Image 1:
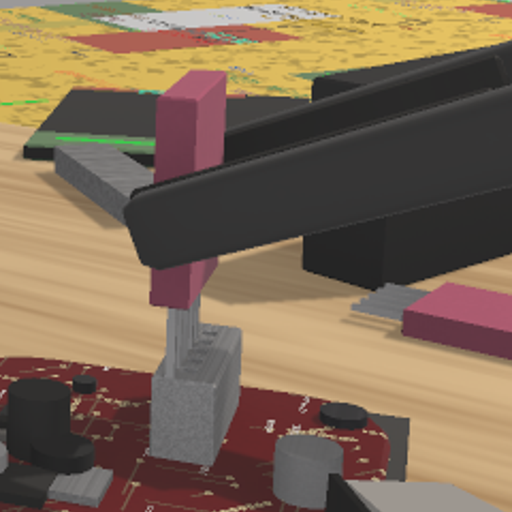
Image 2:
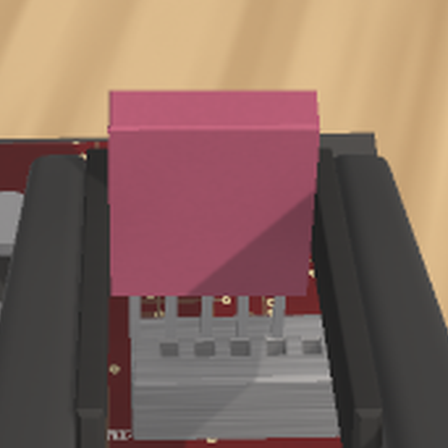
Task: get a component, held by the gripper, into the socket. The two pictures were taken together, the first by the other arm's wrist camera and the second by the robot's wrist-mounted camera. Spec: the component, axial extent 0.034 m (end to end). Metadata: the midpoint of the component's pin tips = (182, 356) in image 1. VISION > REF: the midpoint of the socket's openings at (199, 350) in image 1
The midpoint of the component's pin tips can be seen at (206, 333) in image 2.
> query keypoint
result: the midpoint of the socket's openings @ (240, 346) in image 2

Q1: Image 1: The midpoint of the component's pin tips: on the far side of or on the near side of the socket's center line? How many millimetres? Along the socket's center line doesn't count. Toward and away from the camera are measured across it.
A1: 3 mm to the near side
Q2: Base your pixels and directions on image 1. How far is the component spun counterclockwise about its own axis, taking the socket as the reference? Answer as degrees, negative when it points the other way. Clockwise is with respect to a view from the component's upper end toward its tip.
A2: -1.2
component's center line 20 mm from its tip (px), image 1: (188, 197)
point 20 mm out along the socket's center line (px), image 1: (205, 193)
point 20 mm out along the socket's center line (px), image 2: (246, 219)
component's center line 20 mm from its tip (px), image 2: (210, 206)
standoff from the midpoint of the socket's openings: 0 mm
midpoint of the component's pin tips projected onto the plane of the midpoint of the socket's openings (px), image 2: (206, 334)
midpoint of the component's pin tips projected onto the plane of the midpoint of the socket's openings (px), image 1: (182, 357)
